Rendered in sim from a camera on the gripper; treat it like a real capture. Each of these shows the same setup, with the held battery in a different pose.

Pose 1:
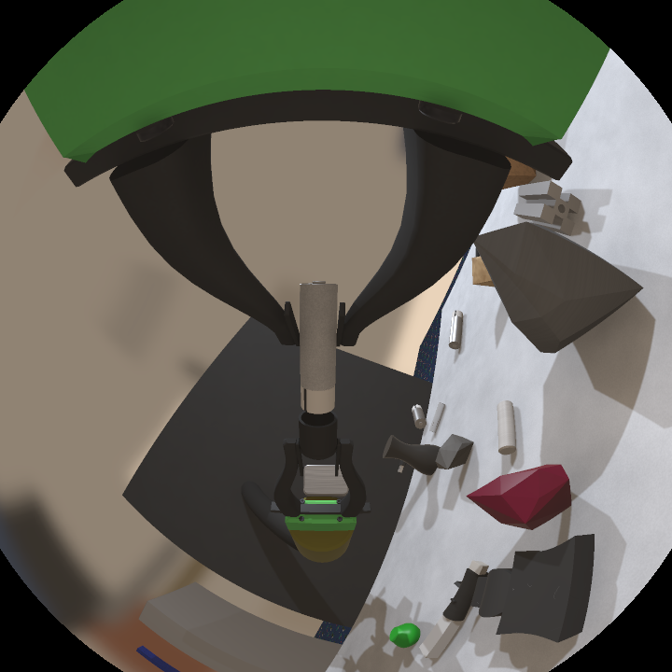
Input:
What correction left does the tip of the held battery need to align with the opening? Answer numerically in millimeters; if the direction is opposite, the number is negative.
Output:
0.1
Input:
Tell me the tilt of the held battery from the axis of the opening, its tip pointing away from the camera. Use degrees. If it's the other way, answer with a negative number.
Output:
0
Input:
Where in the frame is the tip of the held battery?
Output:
(317, 406)
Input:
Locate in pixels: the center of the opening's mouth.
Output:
(317, 417)

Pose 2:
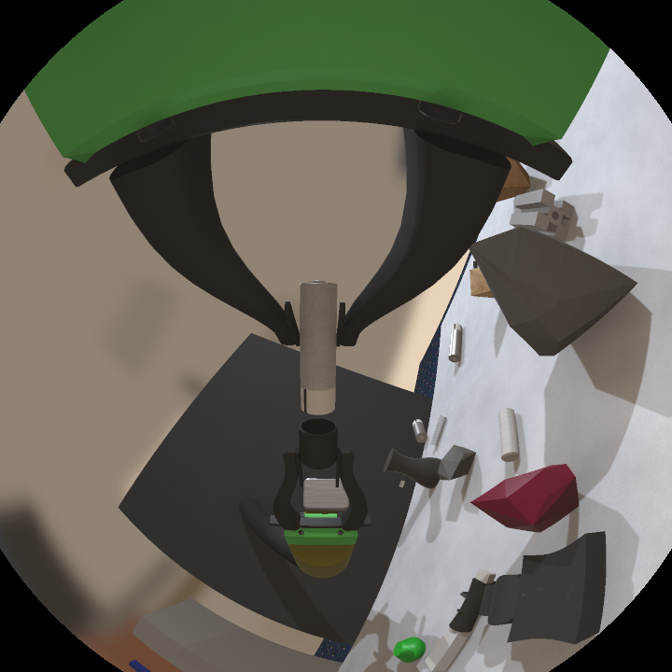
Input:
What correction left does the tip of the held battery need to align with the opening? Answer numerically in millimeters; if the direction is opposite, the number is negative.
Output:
0.0
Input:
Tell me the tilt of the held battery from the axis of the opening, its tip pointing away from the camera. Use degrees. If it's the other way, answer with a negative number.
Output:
1
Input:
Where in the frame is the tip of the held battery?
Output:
(318, 407)
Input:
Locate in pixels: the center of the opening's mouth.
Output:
(318, 425)

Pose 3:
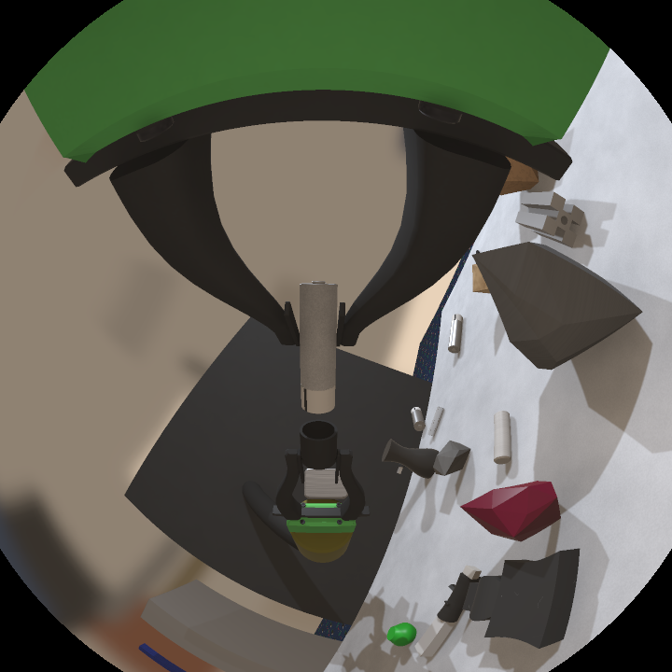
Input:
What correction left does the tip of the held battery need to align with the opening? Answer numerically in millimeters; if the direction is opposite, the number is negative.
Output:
0.0
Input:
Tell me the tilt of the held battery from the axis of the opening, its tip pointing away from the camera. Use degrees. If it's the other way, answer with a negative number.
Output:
0
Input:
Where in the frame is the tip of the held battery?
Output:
(318, 405)
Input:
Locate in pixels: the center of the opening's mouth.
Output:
(318, 429)

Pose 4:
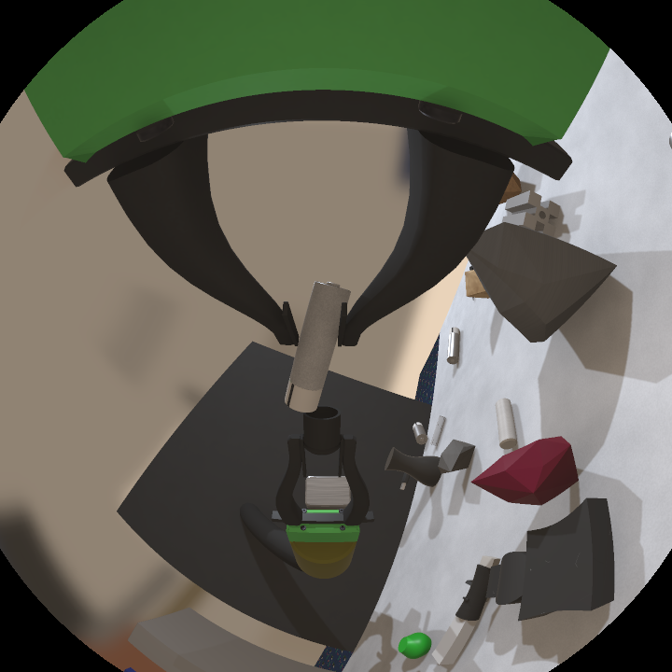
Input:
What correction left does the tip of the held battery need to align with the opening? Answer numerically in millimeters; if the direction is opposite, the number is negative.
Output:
-11.9
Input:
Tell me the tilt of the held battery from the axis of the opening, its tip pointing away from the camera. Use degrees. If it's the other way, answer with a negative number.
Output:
8
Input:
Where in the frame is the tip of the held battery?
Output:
(300, 403)
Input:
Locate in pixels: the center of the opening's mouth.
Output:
(321, 412)

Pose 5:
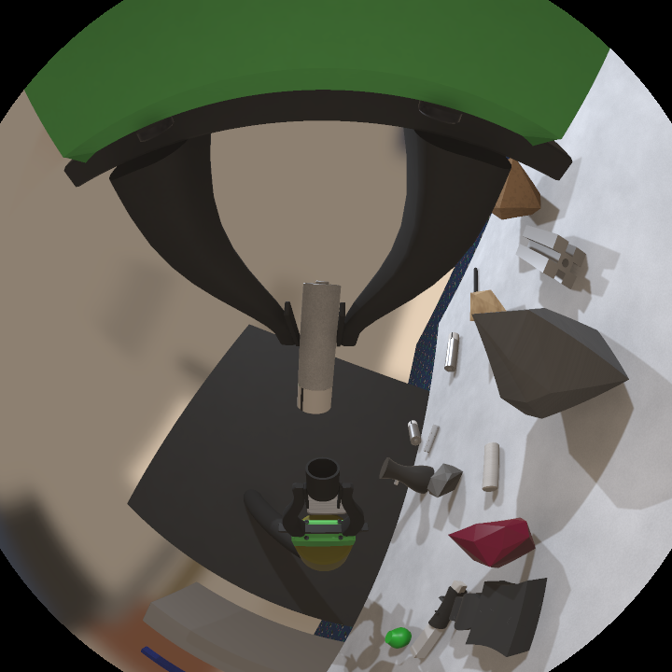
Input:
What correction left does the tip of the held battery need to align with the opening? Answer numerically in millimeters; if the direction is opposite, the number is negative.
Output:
-4.5
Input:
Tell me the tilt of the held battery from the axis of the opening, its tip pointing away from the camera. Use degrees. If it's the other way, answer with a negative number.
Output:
-1
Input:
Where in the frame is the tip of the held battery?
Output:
(313, 406)
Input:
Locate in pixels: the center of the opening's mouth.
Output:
(322, 467)

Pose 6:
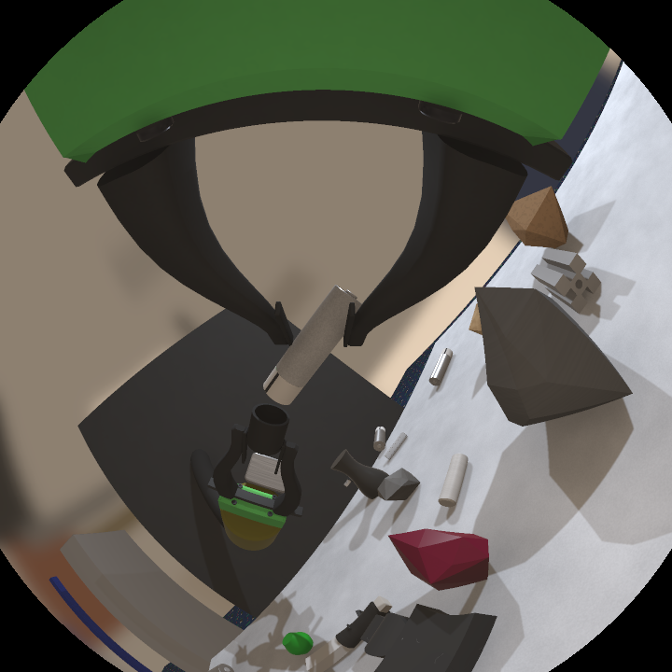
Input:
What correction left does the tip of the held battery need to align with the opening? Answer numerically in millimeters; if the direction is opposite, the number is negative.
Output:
0.4
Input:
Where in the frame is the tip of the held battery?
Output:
(277, 393)
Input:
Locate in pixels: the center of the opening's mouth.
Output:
(271, 414)

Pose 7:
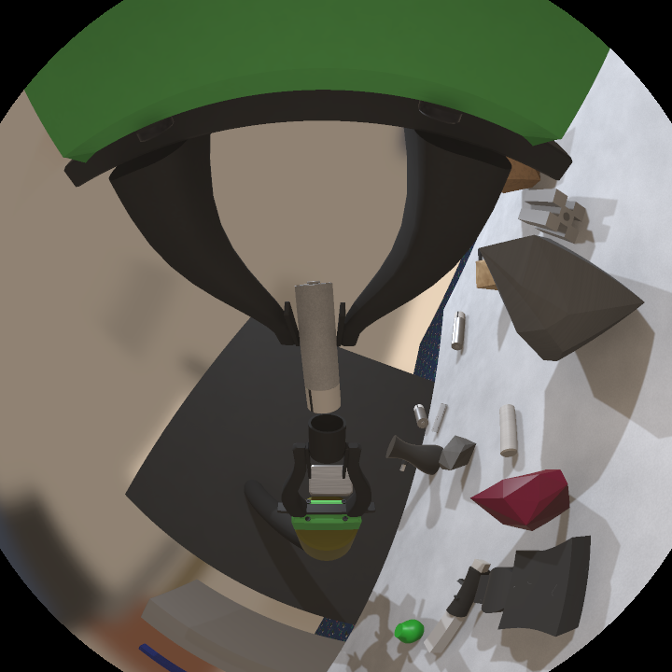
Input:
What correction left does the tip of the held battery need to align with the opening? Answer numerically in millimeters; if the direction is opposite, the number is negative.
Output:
-1.7
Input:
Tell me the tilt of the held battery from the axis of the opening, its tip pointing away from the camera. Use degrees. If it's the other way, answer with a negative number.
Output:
0
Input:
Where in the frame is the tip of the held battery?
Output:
(324, 405)
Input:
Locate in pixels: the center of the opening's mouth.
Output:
(327, 422)

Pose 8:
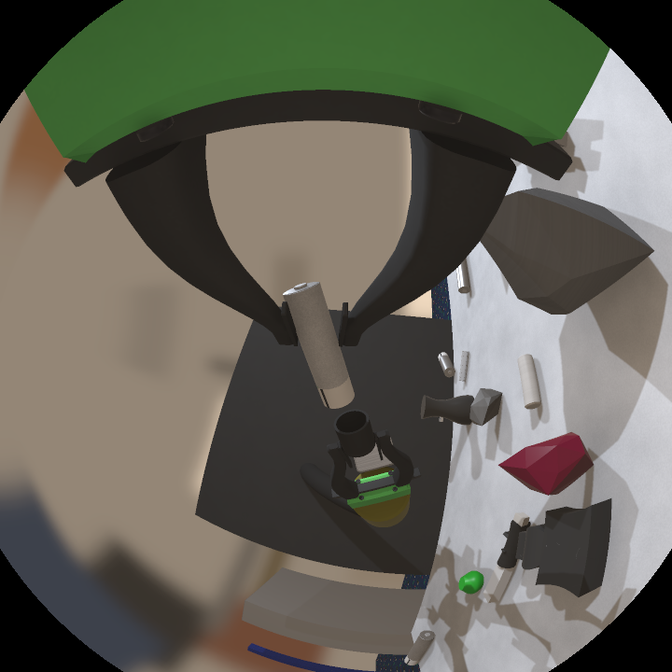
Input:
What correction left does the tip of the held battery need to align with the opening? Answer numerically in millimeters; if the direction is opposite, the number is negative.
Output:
-2.4
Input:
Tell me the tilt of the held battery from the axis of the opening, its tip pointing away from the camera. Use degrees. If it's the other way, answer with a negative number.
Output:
0
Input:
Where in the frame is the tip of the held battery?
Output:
(339, 398)
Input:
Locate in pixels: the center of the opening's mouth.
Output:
(351, 421)
